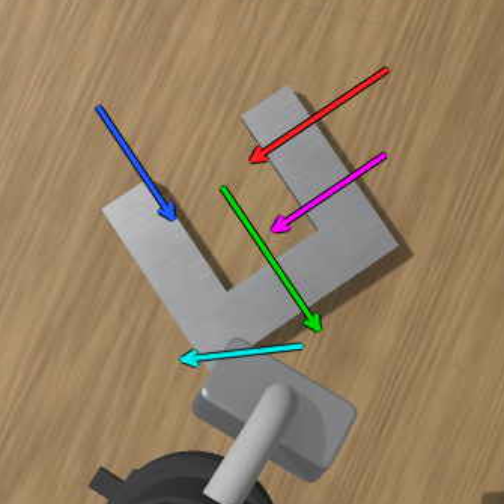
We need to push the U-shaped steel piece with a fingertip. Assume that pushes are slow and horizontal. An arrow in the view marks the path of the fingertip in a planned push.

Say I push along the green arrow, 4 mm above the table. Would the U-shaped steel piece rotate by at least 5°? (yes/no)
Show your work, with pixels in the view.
The push goes from [223, 188] to [318, 328].
In the view, it goes mostly down.
The center of mass is at [258, 240].
The push's line passes through the center of mass.
Pushing down, through the center of mass, slides it with almost no turn.
Answer: no
